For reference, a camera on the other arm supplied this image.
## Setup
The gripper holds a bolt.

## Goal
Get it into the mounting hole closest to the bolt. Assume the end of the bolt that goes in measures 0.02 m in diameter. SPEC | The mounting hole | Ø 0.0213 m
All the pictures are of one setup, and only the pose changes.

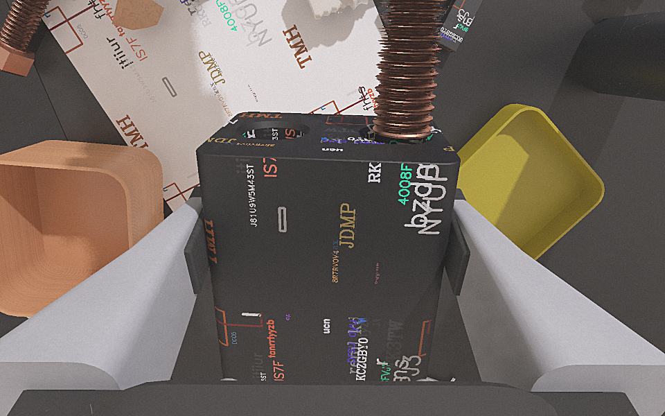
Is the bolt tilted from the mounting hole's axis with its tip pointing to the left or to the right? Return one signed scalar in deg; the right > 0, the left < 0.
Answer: 0
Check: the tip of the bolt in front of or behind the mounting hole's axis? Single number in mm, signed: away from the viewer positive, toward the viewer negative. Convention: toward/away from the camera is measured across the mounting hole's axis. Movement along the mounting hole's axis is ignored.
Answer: -0.4
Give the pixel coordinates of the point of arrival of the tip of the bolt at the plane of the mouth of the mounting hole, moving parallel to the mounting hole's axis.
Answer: [401, 134]
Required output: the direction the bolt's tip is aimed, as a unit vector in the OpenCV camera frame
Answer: [-0.02, 0.91, 0.42]

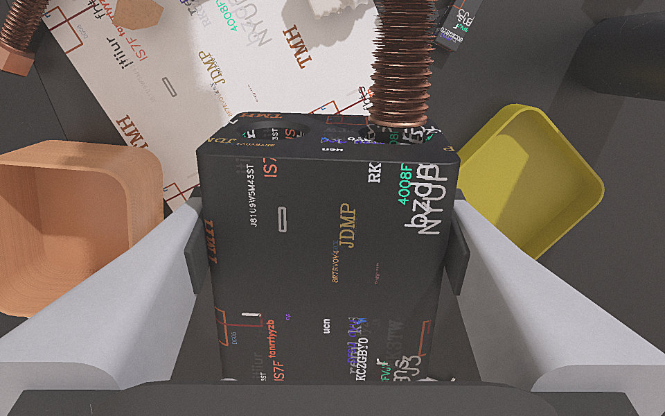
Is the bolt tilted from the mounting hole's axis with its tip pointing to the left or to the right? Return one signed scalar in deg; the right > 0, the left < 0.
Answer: 0
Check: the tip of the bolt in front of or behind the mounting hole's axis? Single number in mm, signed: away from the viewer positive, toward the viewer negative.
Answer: 0.0
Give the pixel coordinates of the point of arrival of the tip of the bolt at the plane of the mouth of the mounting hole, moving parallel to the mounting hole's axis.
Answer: [395, 133]
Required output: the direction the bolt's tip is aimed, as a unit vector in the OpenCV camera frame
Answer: [-0.02, 0.91, 0.42]
